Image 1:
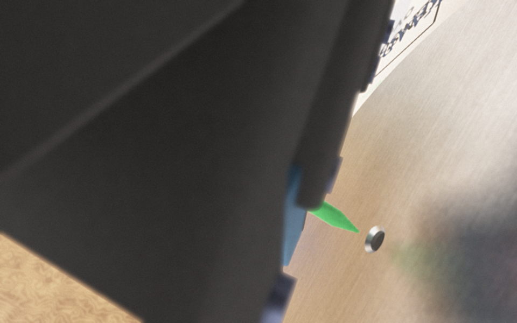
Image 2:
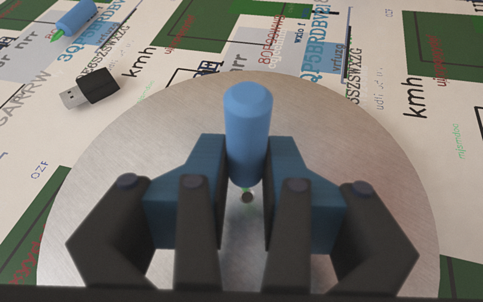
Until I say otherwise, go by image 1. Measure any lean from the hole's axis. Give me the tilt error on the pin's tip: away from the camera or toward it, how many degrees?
Toward the camera, 5°
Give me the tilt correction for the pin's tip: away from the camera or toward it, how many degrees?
Away from the camera, 5°
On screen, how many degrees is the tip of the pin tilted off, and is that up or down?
3°, down
